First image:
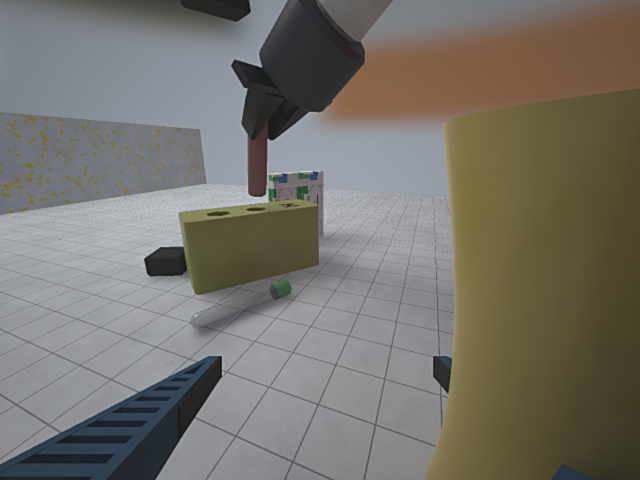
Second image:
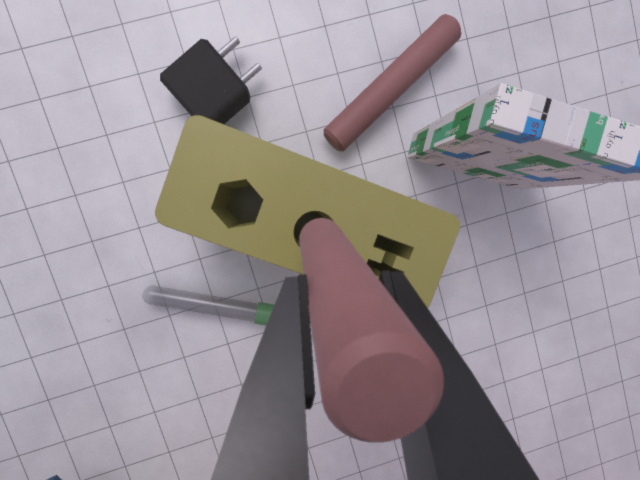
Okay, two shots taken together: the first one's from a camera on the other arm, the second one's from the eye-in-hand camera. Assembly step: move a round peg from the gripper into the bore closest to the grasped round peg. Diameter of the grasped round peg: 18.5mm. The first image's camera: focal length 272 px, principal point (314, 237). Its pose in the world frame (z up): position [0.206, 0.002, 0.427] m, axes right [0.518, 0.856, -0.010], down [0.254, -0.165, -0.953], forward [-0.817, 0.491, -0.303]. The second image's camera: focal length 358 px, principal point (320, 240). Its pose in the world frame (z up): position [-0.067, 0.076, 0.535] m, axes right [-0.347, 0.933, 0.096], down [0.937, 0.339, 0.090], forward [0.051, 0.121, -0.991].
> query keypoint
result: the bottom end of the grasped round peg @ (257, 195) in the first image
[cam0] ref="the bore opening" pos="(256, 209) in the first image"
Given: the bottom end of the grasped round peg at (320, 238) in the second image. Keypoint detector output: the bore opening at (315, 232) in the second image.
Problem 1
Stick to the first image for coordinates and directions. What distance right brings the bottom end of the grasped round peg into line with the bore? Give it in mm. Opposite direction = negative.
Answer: -2
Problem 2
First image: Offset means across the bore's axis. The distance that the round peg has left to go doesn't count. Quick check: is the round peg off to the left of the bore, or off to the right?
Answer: It's off to the right.
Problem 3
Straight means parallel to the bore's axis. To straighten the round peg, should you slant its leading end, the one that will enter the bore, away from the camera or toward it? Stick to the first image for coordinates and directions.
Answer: toward
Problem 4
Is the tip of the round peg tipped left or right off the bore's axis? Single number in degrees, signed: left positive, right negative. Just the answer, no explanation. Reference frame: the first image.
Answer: 4
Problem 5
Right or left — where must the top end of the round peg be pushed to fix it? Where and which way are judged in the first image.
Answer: It must be pushed to the left.
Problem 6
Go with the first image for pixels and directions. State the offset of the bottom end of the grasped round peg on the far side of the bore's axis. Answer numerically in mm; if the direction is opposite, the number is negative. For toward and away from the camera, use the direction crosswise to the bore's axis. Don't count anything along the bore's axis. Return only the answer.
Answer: -1
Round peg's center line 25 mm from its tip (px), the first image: (257, 170)
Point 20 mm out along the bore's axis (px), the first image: (254, 189)
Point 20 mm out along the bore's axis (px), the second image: (319, 235)
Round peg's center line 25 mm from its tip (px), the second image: (327, 254)
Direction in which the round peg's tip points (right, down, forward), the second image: [-0.09, -0.22, 0.97]
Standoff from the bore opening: 14 mm
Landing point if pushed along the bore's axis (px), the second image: (317, 236)
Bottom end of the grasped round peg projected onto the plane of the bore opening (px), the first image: (258, 209)
